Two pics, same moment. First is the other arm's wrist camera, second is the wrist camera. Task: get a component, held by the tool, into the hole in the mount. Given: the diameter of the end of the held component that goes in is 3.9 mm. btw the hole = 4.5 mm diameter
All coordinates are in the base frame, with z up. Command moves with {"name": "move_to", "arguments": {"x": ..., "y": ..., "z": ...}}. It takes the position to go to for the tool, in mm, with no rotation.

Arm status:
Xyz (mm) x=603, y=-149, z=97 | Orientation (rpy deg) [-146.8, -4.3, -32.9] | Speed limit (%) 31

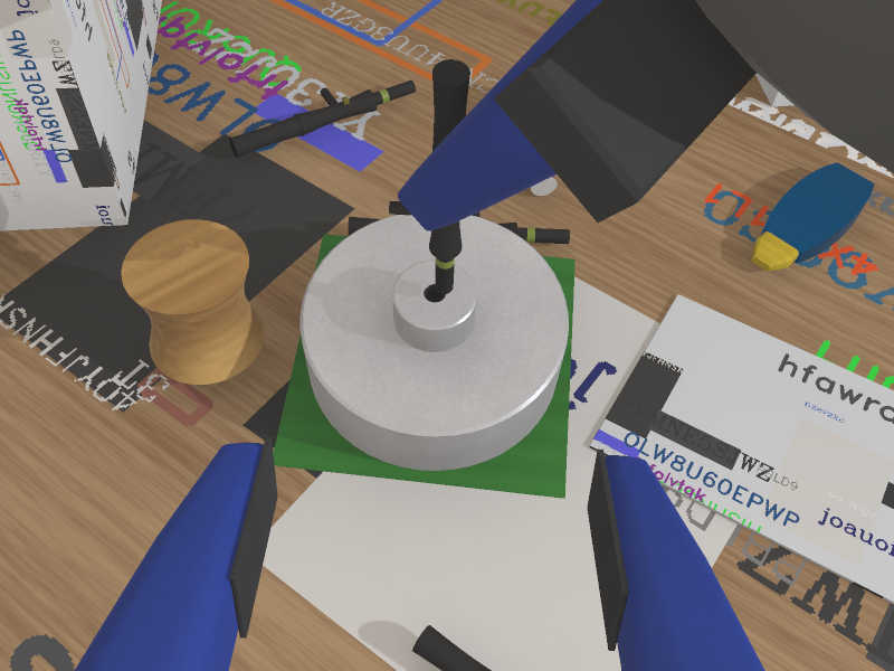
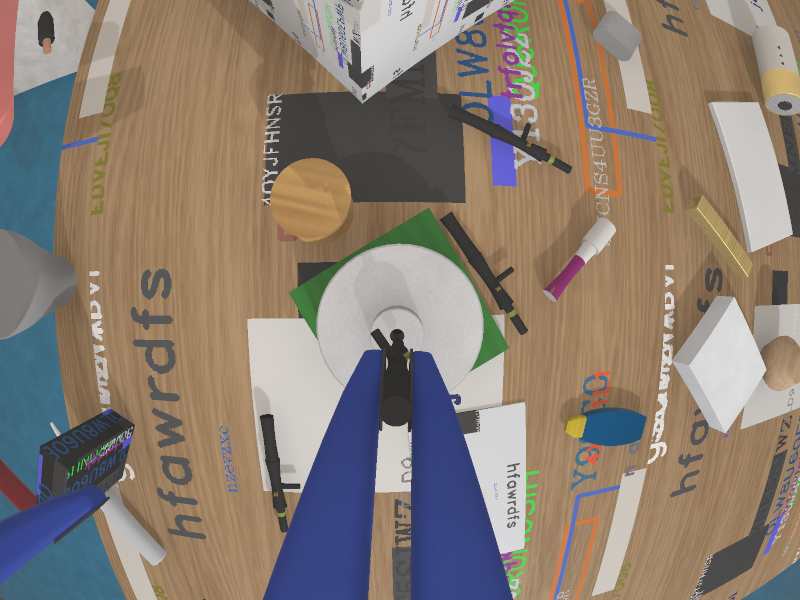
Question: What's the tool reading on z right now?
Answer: 97
